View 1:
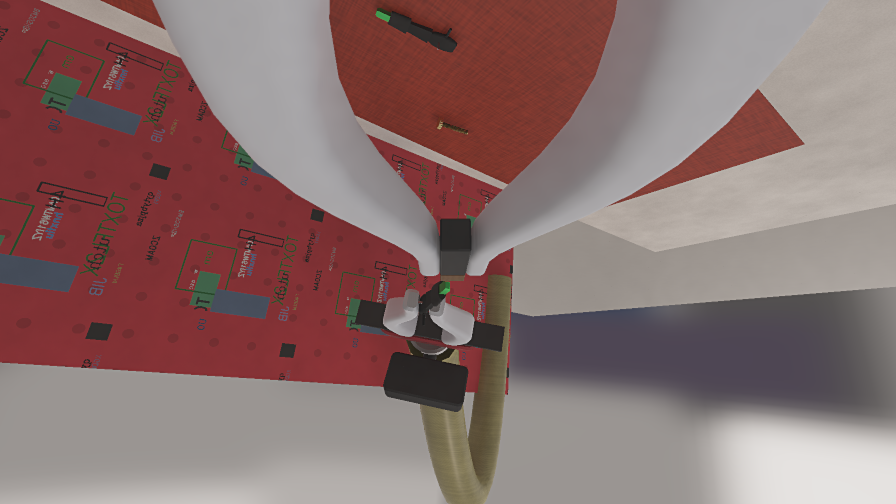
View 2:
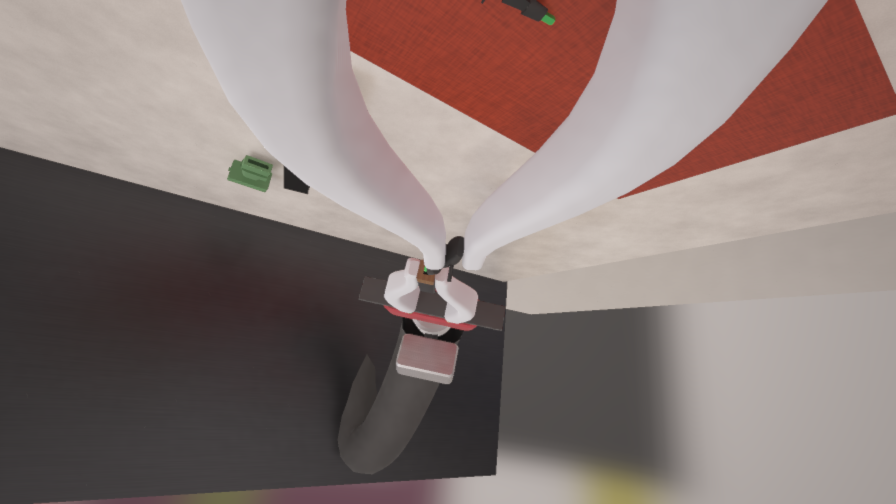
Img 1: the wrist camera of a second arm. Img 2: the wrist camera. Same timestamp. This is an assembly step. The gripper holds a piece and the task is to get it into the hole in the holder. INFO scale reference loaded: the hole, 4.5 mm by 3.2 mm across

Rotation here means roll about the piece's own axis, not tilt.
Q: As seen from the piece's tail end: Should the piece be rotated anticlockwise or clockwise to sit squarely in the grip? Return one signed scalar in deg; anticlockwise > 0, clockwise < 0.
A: 9
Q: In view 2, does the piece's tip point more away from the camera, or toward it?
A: away
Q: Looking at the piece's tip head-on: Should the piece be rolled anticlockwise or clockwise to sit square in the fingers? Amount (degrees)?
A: clockwise, 9°
